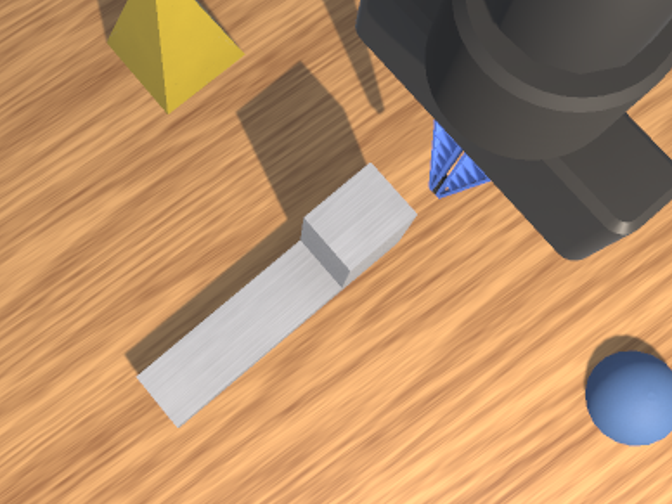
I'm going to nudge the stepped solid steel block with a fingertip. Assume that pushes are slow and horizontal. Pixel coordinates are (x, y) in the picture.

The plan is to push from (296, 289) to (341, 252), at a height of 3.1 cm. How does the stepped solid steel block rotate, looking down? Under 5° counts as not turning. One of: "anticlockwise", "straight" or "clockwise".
straight
